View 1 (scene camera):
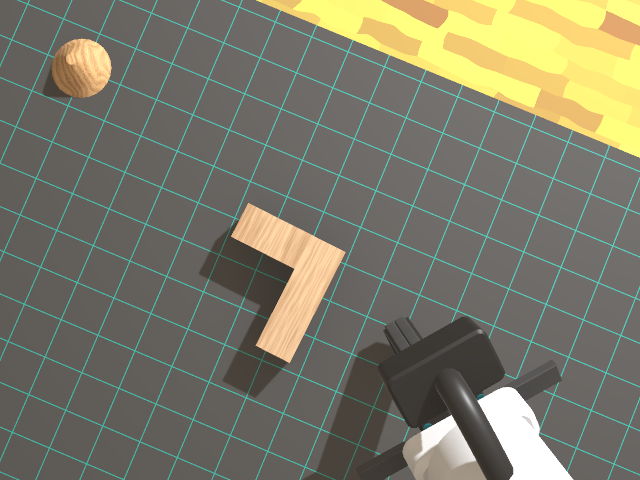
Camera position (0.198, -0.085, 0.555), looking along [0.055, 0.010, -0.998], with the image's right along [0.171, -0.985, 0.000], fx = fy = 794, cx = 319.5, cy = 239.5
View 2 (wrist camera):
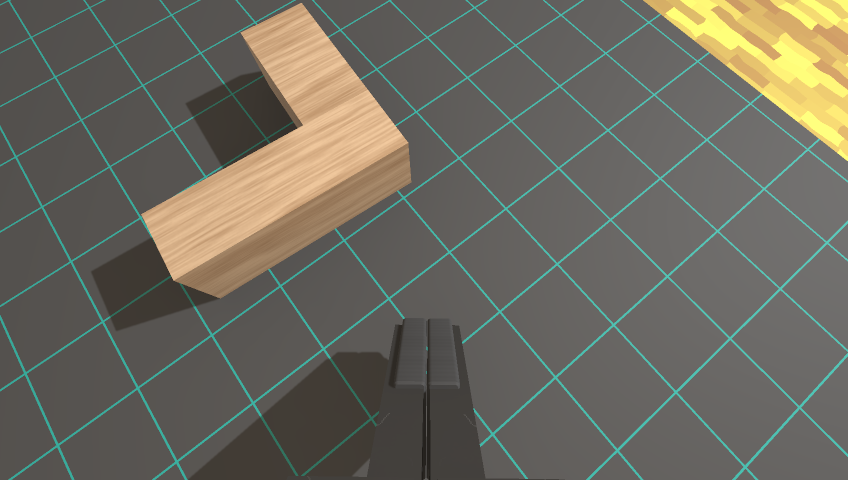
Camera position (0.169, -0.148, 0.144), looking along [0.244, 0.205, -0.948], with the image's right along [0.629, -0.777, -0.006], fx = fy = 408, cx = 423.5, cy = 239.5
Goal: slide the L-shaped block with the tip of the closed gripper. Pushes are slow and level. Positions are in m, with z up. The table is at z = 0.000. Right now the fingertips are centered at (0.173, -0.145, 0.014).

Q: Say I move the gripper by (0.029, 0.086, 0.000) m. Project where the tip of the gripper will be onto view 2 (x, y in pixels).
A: (293, 141)

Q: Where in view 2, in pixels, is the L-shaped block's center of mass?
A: (300, 153)

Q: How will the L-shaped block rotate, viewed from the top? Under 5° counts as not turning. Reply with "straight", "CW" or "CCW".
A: straight

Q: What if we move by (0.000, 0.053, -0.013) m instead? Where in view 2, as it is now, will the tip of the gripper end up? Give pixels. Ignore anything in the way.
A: (313, 262)

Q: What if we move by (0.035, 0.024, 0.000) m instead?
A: (435, 228)

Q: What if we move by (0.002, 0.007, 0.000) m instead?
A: (413, 338)
